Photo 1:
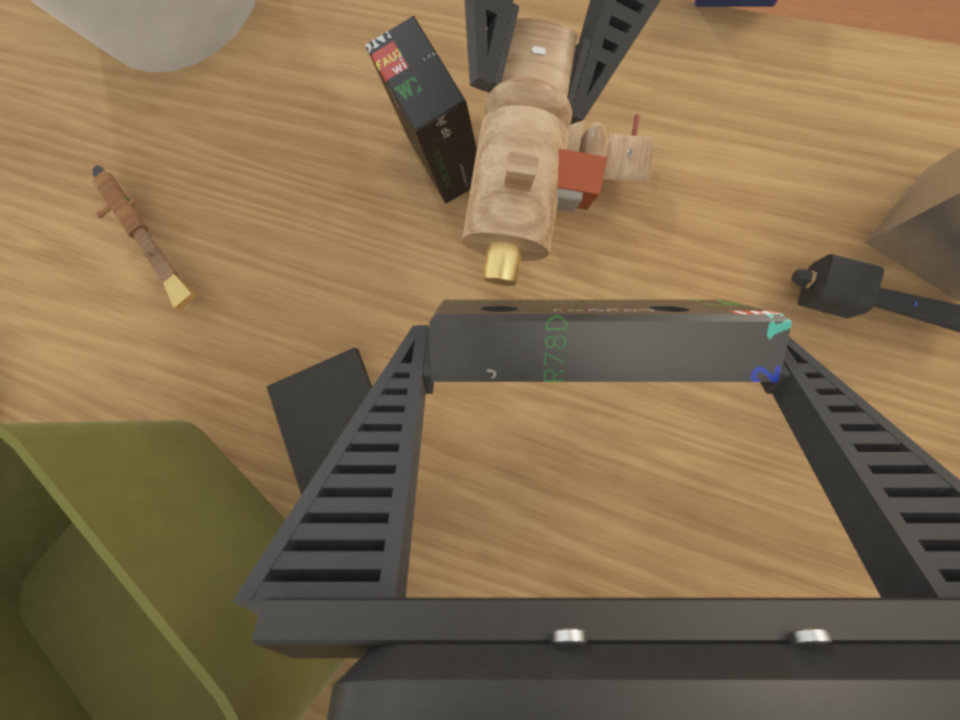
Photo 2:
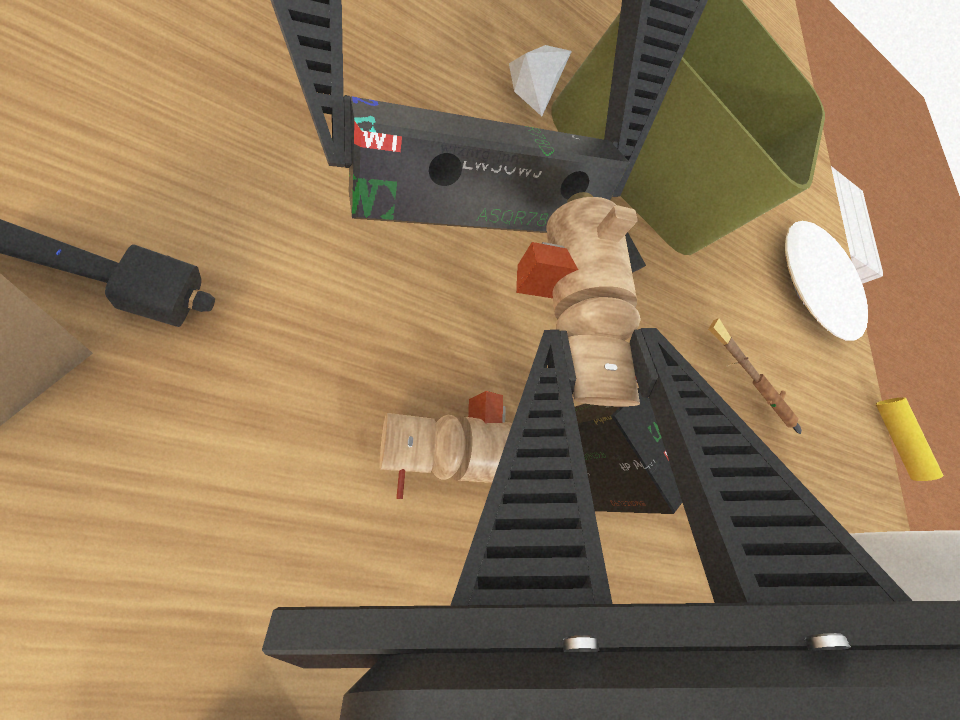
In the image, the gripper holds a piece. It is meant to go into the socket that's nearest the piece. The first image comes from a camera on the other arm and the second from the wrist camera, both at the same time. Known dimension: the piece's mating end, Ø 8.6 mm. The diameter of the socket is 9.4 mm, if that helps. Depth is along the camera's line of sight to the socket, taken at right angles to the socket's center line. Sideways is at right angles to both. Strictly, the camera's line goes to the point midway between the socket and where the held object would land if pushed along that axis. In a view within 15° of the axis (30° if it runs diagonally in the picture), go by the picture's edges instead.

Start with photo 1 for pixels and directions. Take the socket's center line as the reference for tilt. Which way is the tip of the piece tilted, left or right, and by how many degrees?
Left, 9 degrees
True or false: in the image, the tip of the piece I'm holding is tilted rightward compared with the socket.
False
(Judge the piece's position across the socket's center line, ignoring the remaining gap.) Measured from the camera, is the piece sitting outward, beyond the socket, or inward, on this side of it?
Outward
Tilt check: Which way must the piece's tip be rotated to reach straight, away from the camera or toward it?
The tip must be rotated 17° away from the camera.
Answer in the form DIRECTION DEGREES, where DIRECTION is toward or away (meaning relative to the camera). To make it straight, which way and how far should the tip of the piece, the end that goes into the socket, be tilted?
away 17
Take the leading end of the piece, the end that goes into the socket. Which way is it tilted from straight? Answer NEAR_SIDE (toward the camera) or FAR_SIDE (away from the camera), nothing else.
NEAR_SIDE
